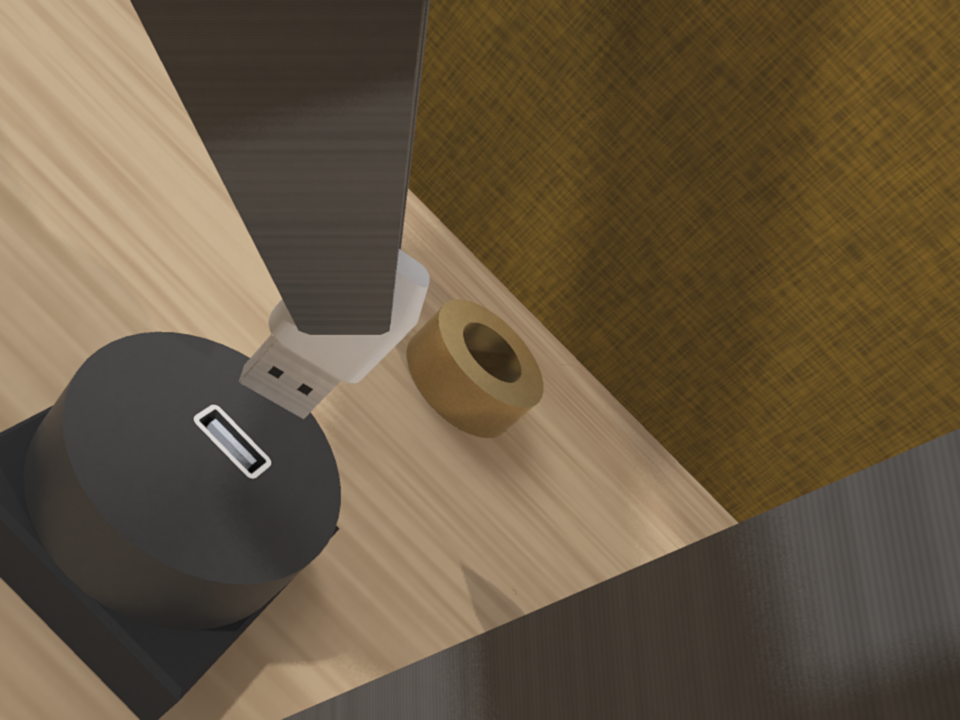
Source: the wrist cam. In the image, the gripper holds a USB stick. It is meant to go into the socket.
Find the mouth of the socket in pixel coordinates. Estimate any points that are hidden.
[233, 441]
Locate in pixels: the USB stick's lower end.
[273, 392]
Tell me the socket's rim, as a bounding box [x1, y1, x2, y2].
[197, 408, 267, 474]
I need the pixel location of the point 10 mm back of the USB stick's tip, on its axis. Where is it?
[308, 355]
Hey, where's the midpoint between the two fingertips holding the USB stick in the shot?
[350, 310]
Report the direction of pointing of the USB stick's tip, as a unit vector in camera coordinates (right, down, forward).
[-0.64, 0.59, 0.49]
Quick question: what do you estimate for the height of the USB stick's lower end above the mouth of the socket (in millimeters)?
11
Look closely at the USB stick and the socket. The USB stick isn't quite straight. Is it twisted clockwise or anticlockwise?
anticlockwise
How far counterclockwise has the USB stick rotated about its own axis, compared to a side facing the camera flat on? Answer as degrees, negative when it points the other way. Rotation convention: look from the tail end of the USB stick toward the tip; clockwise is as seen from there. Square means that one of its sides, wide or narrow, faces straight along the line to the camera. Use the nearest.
17
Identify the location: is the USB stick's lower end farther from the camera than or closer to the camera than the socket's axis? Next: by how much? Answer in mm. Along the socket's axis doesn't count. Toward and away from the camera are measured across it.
2 mm farther
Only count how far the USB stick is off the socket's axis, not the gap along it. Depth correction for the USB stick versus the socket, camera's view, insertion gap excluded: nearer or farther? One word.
nearer
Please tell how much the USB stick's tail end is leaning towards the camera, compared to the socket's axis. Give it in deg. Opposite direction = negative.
0
